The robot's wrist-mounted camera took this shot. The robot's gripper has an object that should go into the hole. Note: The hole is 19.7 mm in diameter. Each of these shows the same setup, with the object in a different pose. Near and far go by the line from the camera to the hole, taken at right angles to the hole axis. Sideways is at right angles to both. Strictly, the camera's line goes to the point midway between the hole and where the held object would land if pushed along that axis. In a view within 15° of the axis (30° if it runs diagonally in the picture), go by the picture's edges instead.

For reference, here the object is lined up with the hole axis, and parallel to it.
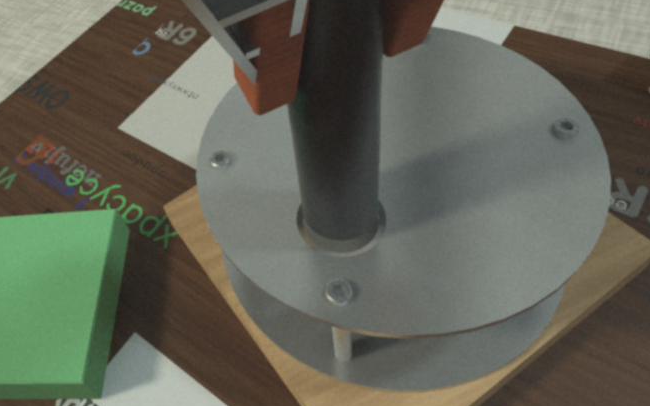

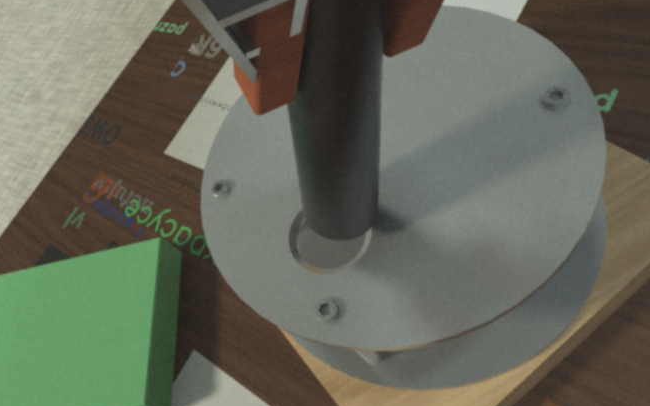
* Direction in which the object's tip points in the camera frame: [0.21, 0.64, 0.74]
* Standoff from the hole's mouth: 7.2 mm

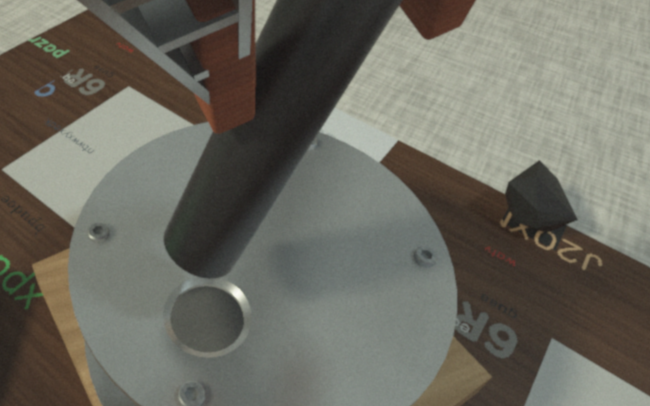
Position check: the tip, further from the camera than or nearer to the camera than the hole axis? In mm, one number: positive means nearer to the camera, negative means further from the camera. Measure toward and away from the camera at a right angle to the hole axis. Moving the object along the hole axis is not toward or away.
-6.4
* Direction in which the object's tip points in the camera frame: [-0.35, 0.74, 0.58]
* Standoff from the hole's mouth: 21.4 mm

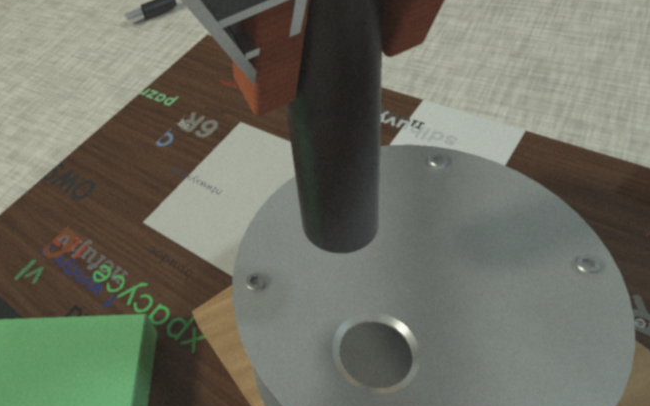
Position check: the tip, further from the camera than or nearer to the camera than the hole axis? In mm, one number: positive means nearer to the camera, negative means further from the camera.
-16.3
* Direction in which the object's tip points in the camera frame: [0.20, 0.70, 0.69]
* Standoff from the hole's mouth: 37.4 mm

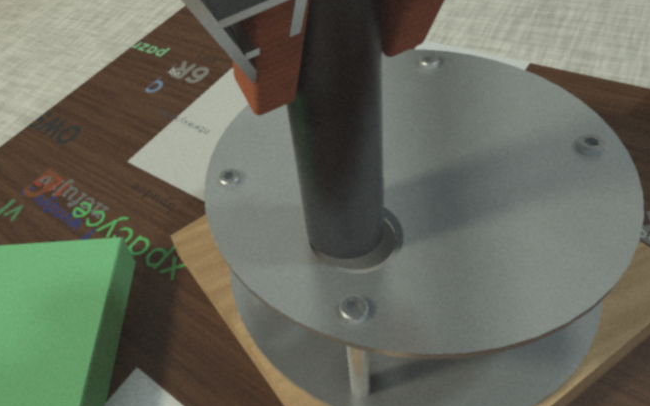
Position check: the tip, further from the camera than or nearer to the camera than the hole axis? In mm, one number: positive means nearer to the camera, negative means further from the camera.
-0.8
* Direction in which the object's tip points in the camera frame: [0.22, 0.72, 0.65]
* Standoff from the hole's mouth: 1.8 mm

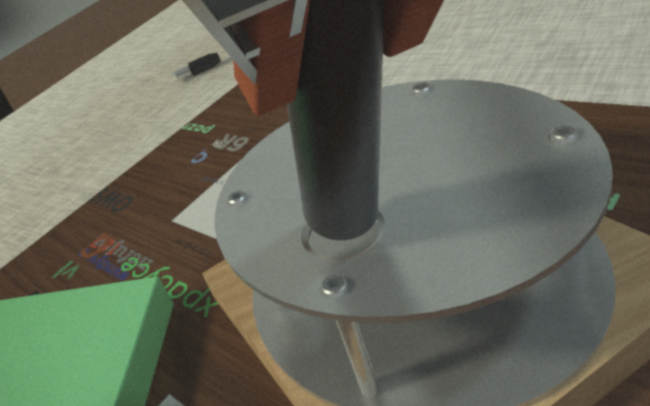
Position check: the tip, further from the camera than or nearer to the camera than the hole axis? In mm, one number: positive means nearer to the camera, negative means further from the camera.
4.1
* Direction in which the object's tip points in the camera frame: [0.21, 0.64, 0.74]
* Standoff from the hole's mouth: 10.3 mm
